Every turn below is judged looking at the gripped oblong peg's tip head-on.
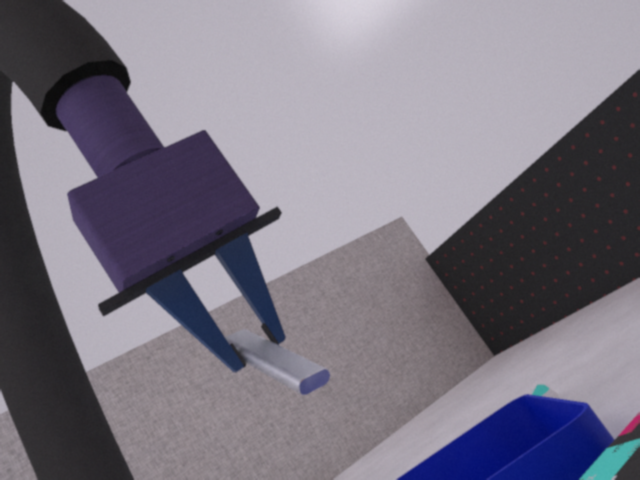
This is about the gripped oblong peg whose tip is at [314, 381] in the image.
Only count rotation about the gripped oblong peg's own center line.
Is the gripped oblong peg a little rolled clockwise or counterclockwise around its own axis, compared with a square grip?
Clockwise
